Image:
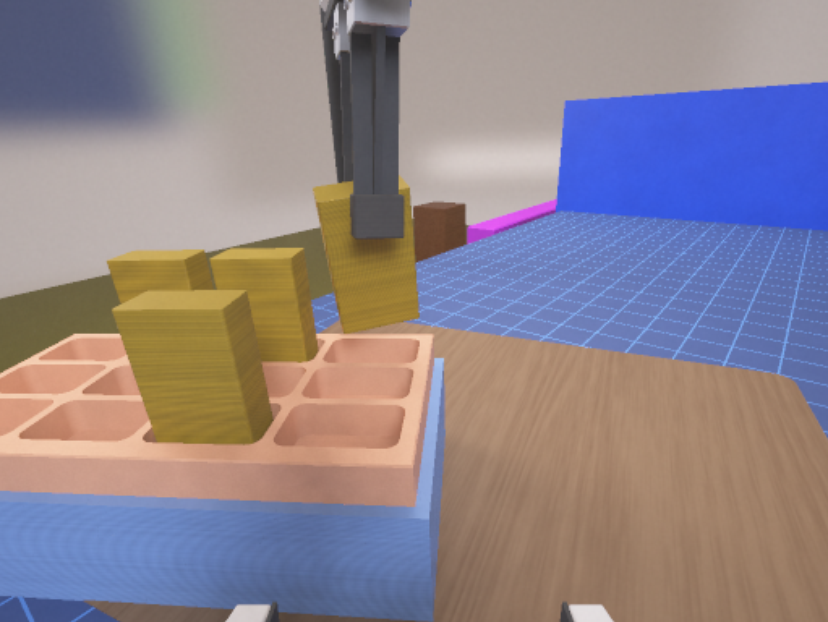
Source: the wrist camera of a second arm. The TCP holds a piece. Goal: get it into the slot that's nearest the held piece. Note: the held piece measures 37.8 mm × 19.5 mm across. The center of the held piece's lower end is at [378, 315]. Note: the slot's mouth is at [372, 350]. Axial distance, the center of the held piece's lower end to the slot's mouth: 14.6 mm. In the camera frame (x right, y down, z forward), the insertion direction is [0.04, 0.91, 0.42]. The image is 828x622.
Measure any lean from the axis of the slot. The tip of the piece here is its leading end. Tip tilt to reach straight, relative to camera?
12.4° toward the camera.
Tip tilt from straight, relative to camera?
12.4° away from the camera.
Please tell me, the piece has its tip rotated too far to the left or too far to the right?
Too far to the right.
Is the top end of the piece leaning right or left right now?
Left
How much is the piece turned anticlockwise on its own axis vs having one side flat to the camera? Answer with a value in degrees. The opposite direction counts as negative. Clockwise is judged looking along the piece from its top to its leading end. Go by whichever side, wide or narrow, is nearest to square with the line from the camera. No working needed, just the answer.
7.7
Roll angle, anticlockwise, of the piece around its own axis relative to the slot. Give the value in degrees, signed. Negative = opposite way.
20.8
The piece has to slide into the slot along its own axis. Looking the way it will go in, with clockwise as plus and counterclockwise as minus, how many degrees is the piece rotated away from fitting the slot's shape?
-20.8°
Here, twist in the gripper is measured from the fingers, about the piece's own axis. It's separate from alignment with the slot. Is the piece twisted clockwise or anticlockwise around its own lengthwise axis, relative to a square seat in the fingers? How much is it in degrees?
0.9° clockwise
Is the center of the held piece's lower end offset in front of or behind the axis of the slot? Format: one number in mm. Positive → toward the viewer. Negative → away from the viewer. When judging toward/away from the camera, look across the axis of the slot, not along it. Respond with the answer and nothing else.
-8.3
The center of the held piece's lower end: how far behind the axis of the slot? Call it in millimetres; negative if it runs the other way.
8.3
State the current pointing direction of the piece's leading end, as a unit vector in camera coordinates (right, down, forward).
[0.06, 0.79, 0.61]
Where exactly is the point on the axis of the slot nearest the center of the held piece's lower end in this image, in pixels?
[370, 322]
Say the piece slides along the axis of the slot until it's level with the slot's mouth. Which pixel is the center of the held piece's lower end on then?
[380, 342]
